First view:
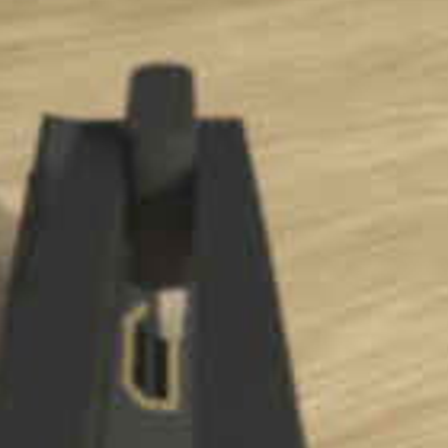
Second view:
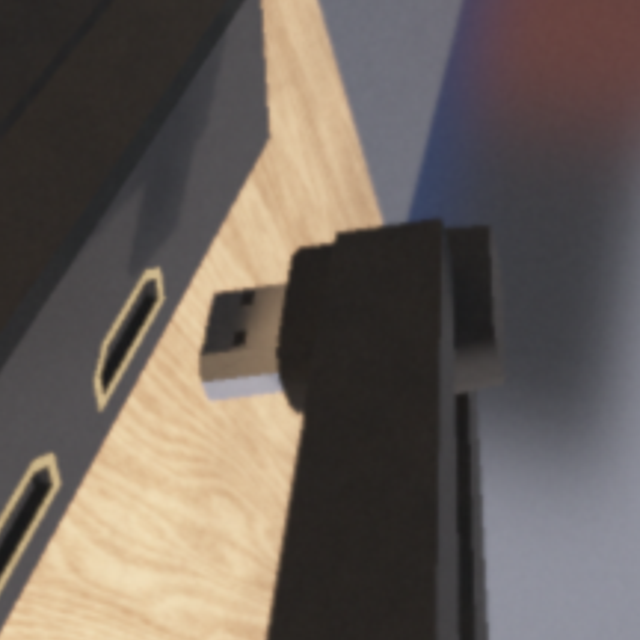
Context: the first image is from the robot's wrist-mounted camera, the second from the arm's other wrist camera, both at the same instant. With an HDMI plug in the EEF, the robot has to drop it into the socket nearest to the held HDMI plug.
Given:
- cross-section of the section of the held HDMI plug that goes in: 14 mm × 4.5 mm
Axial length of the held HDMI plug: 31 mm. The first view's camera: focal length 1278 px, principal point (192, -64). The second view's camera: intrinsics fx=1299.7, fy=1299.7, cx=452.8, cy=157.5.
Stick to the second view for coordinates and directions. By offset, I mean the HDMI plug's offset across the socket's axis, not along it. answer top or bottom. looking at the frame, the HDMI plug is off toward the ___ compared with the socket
top

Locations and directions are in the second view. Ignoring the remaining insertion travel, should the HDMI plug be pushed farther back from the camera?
No.

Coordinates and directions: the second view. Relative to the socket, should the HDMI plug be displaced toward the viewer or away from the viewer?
Toward the viewer

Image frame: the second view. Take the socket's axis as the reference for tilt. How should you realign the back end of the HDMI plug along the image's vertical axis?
Tilt it down

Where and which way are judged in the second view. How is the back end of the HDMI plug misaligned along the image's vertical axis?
Tilted up

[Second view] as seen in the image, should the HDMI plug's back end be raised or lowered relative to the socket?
it should be lowered.
